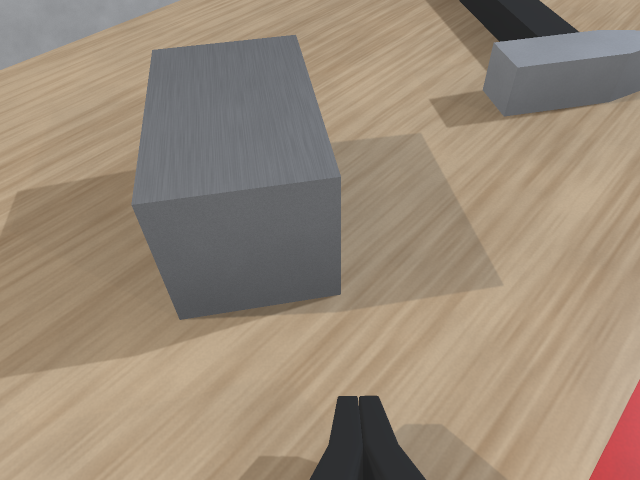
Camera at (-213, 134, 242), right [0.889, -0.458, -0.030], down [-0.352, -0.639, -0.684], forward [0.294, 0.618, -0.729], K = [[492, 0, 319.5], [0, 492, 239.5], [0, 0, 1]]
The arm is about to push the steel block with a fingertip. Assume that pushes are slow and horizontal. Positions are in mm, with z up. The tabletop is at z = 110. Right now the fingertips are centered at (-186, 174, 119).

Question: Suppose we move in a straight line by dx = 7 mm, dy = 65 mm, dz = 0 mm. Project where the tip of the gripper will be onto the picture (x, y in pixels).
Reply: (279, 254)

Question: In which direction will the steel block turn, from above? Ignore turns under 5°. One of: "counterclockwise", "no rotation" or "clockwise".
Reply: no rotation
